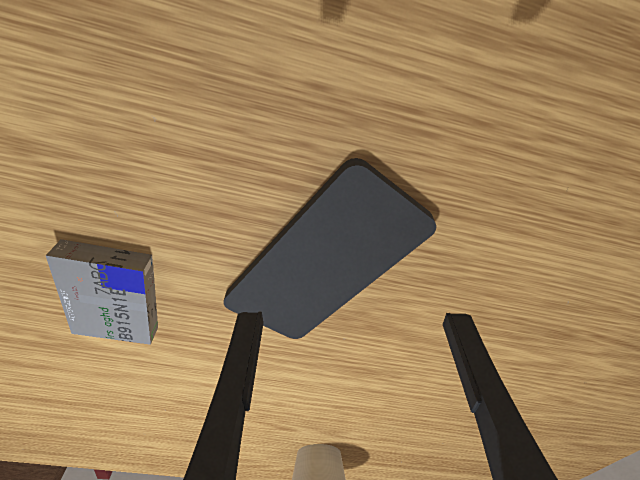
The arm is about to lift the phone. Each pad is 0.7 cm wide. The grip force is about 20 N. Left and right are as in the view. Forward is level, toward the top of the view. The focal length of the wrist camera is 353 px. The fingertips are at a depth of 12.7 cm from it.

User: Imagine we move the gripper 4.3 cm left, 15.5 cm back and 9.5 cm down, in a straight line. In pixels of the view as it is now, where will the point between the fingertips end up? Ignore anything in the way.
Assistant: (283, 345)

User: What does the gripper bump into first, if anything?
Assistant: Nothing

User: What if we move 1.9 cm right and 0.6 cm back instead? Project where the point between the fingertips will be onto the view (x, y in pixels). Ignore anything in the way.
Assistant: (402, 329)

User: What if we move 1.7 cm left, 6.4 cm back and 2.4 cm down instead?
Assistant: (310, 360)

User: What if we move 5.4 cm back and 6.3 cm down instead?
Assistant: (340, 292)

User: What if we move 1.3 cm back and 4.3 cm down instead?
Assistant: (345, 262)

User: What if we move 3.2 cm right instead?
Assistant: (442, 318)

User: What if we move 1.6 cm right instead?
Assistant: (397, 317)

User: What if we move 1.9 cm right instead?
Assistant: (407, 318)
